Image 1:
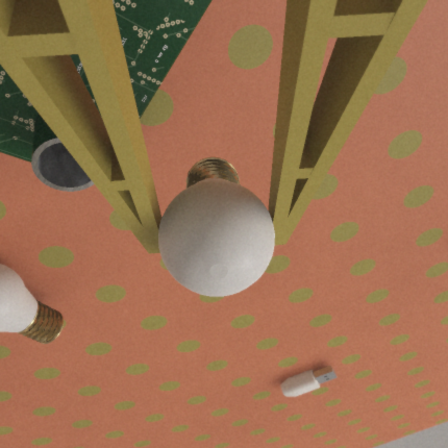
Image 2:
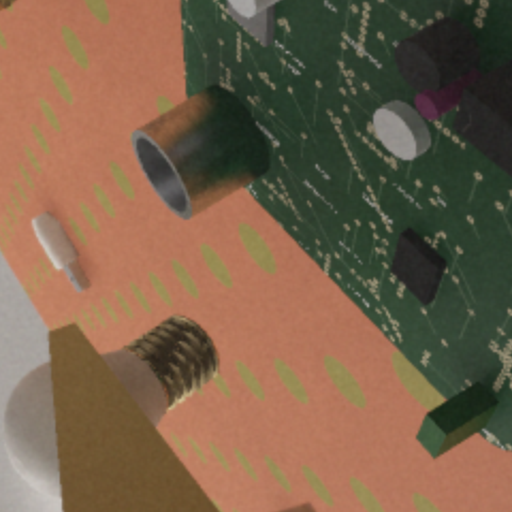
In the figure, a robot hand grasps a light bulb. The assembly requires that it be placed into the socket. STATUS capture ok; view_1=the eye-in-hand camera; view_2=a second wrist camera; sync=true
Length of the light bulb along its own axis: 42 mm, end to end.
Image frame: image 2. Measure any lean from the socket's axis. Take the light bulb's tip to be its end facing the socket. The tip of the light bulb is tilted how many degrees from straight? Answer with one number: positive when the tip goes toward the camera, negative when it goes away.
-20.0°
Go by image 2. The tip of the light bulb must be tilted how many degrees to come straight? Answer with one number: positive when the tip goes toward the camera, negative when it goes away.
+20.0°
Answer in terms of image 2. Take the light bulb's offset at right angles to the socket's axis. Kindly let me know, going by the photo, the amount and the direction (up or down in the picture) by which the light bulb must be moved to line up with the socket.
Up, 28 mm
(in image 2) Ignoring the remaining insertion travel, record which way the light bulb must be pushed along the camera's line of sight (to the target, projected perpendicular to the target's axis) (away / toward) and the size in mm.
Toward, 23 mm
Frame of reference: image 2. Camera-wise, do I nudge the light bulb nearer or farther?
nearer
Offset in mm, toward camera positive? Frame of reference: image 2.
-23 mm
